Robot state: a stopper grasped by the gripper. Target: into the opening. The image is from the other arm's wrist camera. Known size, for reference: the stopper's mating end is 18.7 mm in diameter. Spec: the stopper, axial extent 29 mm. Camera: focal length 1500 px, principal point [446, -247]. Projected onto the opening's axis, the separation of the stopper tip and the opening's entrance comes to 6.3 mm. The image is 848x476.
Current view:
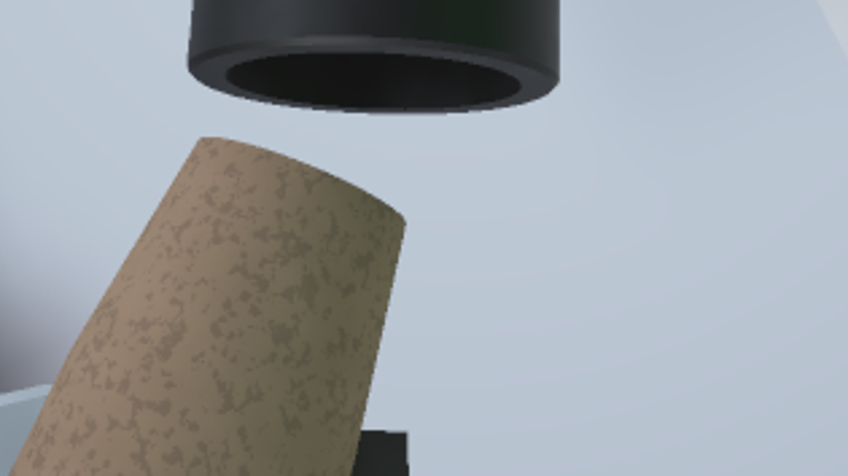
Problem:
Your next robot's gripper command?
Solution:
Tilt the stopper's tail end 19 deg right and 3 deg to the far side, pivoting on its tip. Move the stopper 0.0044 m right and 0.0025 m to the near side. Then slide it straight in.
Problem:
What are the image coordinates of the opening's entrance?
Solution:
[373, 83]
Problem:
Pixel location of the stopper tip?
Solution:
[301, 183]
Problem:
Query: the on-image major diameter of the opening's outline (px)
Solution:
296 px
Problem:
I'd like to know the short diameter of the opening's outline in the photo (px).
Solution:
56 px
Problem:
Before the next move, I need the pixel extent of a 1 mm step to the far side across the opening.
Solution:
2.9
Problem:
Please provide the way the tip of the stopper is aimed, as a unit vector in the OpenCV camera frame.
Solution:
[0.34, -0.83, 0.44]
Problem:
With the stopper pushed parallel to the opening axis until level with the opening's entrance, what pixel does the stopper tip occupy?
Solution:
[307, 87]
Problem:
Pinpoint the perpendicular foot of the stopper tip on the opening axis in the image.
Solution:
[368, 181]
